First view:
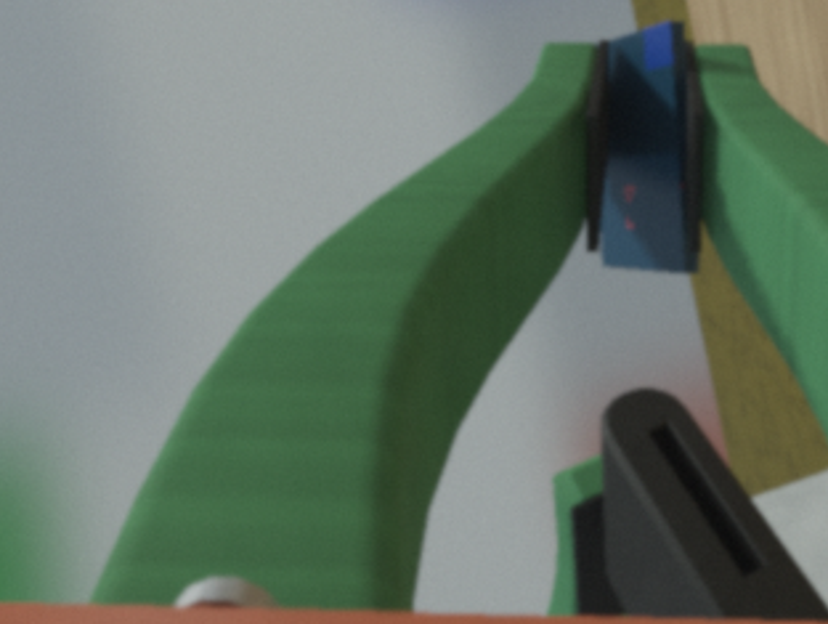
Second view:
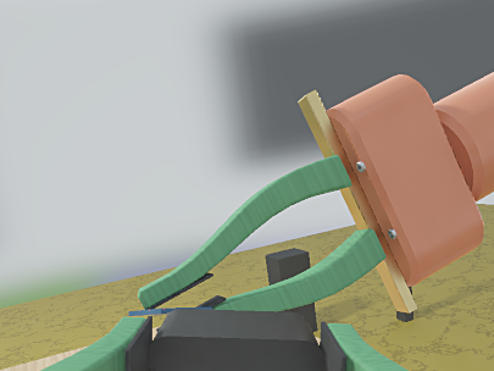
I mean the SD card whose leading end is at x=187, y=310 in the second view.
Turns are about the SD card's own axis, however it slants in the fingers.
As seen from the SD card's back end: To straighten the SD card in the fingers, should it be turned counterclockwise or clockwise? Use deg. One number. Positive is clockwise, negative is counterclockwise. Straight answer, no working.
+28
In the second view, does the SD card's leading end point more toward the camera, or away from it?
Toward
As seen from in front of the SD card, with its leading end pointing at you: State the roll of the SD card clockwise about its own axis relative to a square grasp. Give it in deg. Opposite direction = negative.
+28
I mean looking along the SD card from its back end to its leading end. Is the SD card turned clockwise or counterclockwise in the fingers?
Counterclockwise
